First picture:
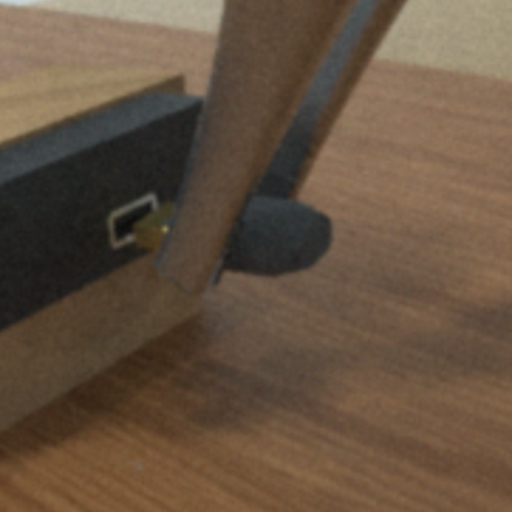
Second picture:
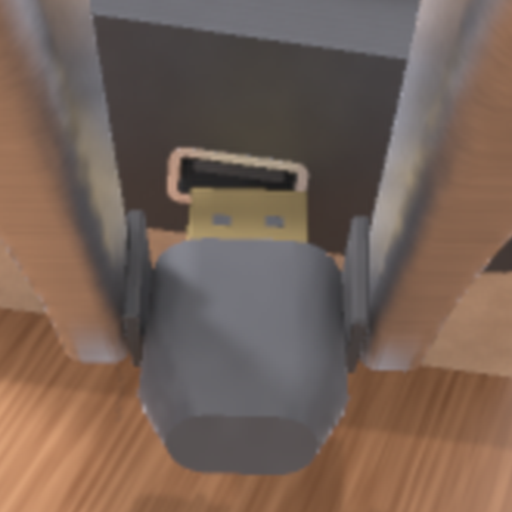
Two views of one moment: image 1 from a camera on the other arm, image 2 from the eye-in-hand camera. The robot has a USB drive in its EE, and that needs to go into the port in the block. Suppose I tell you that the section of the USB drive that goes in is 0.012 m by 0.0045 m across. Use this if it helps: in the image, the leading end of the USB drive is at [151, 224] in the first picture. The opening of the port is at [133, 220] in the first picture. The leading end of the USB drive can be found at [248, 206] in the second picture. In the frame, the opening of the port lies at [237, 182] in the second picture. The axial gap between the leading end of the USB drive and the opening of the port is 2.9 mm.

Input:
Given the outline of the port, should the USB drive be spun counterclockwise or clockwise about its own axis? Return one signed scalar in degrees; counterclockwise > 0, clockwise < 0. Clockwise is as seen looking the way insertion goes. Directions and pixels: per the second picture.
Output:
-5

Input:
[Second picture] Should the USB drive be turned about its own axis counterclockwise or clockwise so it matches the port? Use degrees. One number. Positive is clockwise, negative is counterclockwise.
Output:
5

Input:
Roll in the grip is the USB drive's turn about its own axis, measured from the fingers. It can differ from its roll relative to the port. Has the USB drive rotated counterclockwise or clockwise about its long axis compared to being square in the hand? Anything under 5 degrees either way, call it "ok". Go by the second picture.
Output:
ok

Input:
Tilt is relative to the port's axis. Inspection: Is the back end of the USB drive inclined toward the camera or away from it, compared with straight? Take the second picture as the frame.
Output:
The back end is inclined 2° toward the camera.

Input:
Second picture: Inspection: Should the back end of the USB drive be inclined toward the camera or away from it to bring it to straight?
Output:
The back end should be inclined 2° away from the camera.

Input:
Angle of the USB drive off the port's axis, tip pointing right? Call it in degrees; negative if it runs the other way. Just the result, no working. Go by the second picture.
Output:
-3

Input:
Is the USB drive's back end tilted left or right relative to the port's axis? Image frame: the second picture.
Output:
right
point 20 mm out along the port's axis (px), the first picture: [221, 235]
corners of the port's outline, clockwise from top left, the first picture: [112, 218], [152, 198], [154, 223], [114, 243]
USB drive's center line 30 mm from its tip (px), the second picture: [243, 404]
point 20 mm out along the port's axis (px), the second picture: [219, 306]
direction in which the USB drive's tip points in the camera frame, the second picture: [0.01, -0.66, 0.75]
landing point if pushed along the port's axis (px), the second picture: [250, 190]
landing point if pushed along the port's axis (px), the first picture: [139, 222]

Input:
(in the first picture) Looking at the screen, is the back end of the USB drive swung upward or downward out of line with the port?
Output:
upward

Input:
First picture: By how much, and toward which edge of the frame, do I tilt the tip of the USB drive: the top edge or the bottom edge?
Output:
3° toward the top edge
